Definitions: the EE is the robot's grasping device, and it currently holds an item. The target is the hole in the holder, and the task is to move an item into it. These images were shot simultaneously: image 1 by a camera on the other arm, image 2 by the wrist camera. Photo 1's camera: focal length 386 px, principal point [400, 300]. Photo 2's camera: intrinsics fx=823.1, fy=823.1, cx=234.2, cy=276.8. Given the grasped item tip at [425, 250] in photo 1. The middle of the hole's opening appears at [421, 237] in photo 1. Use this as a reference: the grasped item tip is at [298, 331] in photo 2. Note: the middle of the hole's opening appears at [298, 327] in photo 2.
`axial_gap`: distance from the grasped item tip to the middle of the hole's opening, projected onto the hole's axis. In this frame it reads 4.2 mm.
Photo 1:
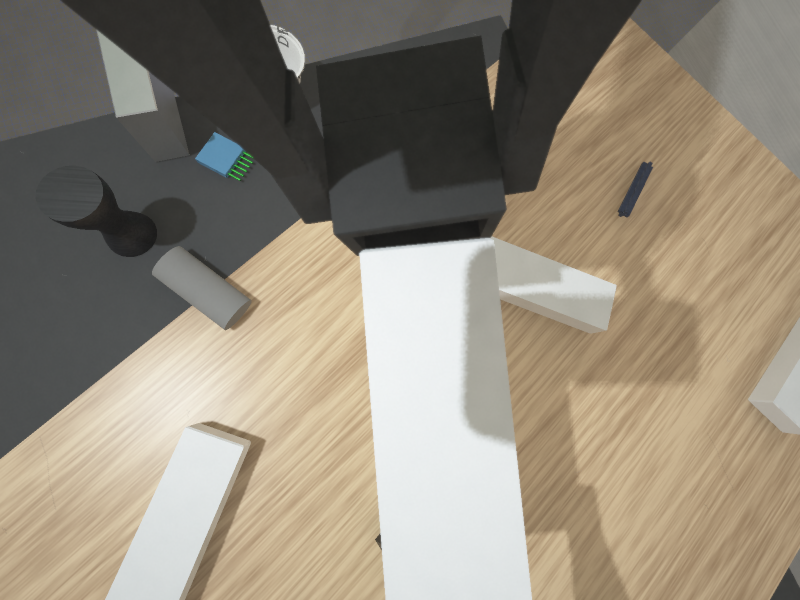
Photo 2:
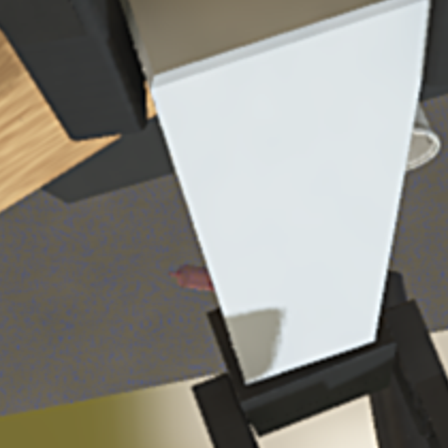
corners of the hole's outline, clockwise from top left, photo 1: [352, 237], [488, 218], [480, 236], [366, 252]
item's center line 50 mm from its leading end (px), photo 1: [443, 450]
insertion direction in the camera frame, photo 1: [-0.12, -0.99, 0.09]
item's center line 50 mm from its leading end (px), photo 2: [291, 244]
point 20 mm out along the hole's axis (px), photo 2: [293, 299]
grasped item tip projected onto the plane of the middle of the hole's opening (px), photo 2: [299, 337]
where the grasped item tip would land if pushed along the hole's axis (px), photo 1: [423, 234]

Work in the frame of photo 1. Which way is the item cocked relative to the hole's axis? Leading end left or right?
right

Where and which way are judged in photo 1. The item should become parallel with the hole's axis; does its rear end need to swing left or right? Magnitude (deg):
right, 2°

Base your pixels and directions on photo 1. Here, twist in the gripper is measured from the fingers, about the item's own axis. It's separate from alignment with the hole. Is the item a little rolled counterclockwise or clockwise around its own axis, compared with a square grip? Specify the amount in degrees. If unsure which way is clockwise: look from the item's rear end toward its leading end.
counterclockwise, 13°

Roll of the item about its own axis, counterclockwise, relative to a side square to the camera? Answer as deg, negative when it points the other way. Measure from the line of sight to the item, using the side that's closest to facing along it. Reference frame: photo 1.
-1

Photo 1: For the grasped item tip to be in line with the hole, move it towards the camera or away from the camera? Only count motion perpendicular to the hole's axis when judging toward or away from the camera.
away

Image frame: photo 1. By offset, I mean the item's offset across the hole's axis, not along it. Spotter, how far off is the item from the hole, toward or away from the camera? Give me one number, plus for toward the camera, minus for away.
+2.4 mm

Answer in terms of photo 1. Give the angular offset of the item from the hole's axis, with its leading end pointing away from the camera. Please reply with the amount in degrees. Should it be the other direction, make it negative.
0
